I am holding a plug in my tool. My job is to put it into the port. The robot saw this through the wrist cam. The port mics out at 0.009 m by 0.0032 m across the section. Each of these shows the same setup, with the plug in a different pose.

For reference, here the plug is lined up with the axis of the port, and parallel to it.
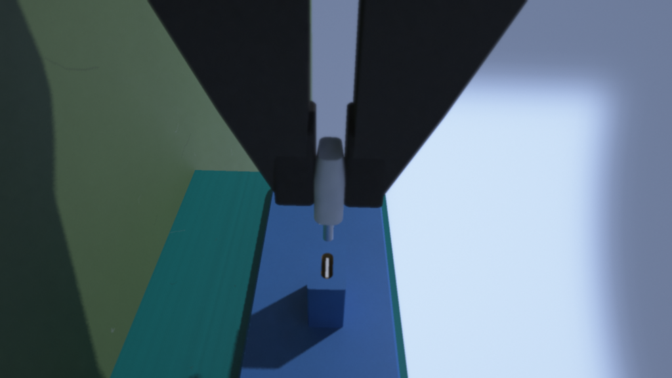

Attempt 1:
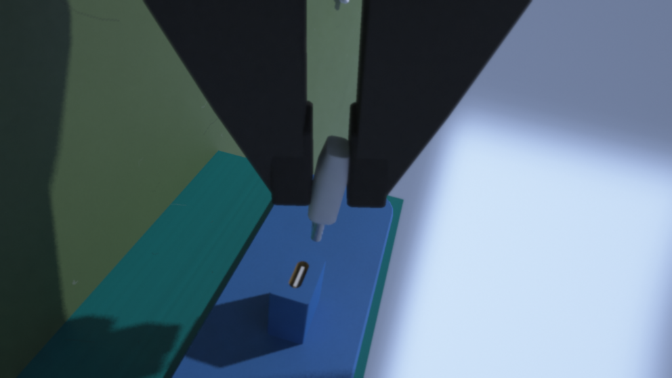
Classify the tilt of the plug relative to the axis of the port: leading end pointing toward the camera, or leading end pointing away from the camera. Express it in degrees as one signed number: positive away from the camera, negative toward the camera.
-3.1

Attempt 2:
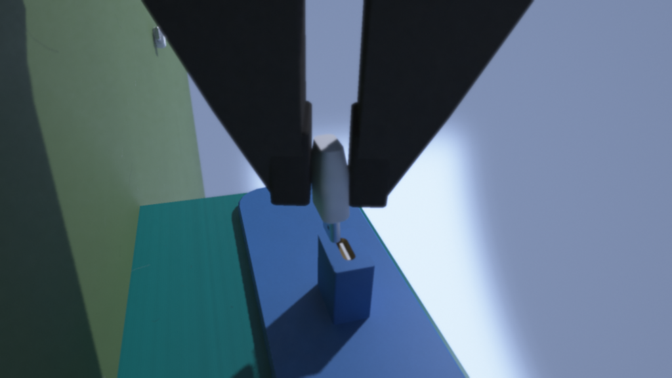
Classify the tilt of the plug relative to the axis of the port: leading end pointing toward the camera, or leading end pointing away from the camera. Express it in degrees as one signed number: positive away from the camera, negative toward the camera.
1.2

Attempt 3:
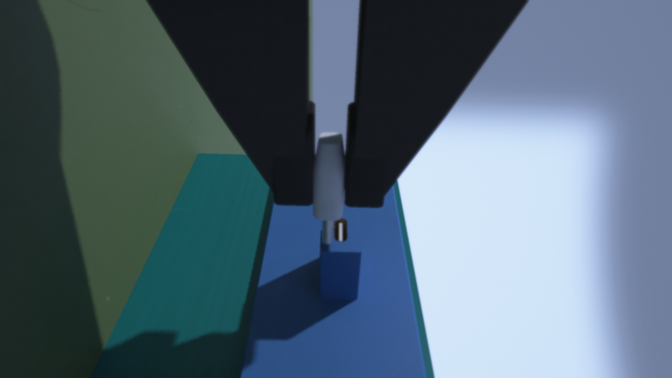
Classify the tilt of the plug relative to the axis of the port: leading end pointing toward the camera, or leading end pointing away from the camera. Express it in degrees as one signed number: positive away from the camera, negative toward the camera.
-13.0

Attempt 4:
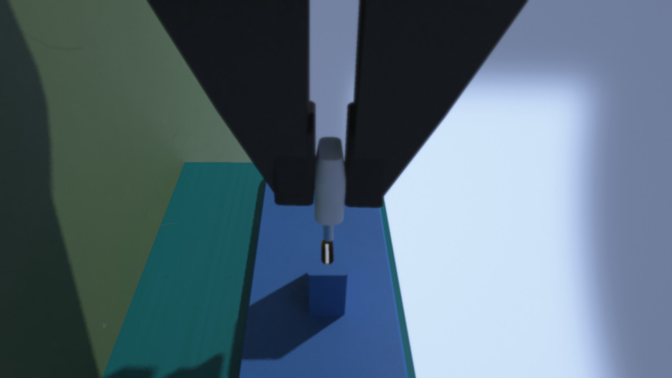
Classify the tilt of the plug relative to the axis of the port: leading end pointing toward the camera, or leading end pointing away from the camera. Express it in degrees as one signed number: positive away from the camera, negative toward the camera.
0.0

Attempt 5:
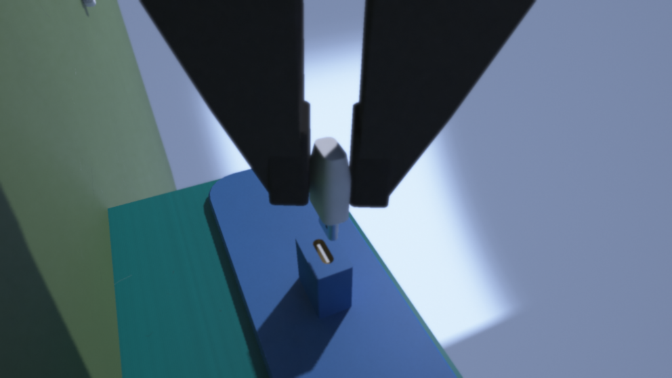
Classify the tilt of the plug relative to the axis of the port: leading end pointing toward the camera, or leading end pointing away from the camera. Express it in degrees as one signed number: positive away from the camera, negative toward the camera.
-0.9
